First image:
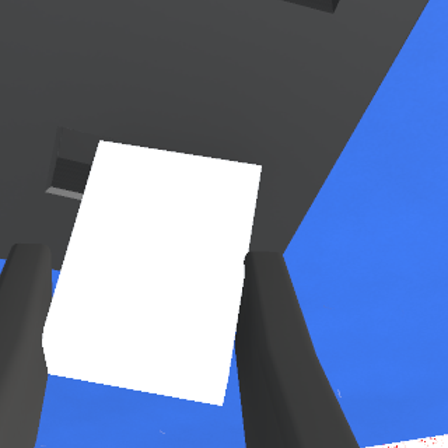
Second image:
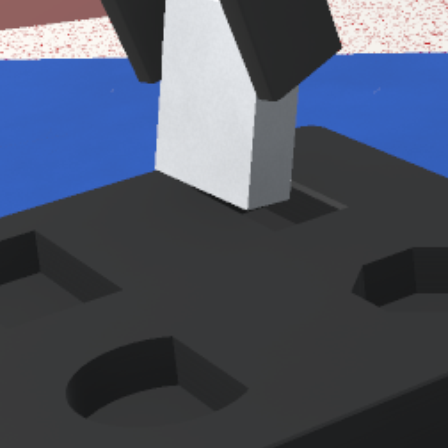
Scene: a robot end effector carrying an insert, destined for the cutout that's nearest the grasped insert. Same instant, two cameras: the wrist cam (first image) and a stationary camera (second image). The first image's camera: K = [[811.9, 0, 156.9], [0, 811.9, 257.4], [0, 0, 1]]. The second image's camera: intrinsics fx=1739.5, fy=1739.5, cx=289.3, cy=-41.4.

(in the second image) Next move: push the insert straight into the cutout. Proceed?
No. Swing the insert's rear end 10.2 degrees to the left, pivoting on its leading end. Twist it 12.0 degrees clockwise, as seen from its rear end. Move the insert 10.4 mm to the right and 1.7 mm toward the viewer. Then guide it straight in.
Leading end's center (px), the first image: (178, 173)
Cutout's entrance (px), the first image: (140, 180)
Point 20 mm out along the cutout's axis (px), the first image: (131, 251)
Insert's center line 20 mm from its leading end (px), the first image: (160, 254)
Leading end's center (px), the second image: (221, 183)
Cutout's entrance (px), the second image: (267, 196)
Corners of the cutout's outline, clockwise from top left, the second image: (195, 187), (258, 167), (342, 206), (276, 229)
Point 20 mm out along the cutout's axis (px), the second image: (258, 116)
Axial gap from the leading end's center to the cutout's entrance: 3.9 mm
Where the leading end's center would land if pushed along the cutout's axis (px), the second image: (222, 199)
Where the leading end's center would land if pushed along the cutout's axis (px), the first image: (180, 160)
